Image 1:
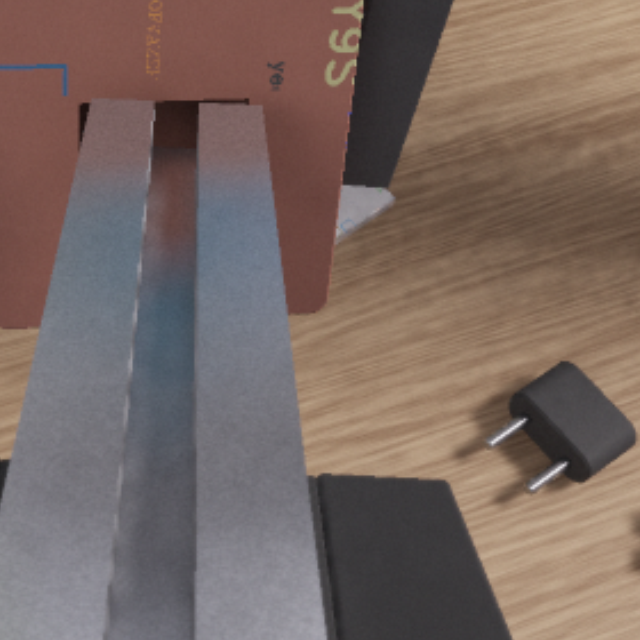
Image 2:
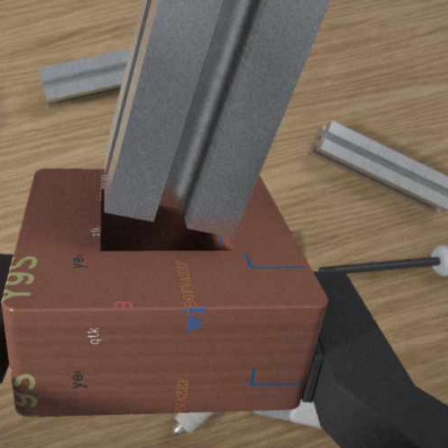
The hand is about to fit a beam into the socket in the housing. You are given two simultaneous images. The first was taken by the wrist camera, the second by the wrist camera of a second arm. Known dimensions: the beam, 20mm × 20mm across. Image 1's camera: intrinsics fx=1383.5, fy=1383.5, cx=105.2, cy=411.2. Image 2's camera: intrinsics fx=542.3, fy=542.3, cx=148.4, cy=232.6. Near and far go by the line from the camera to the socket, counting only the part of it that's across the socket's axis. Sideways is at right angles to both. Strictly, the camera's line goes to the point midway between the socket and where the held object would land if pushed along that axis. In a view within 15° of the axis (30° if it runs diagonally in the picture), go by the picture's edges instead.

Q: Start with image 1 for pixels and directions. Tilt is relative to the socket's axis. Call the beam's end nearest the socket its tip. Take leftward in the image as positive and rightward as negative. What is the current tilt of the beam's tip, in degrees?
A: -11°
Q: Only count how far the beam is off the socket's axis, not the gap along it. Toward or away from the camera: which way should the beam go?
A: Away from the camera
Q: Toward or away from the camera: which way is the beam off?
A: Toward the camera
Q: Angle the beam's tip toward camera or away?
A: toward
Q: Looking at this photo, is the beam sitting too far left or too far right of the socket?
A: It's sitting too far right.
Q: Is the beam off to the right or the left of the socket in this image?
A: The right
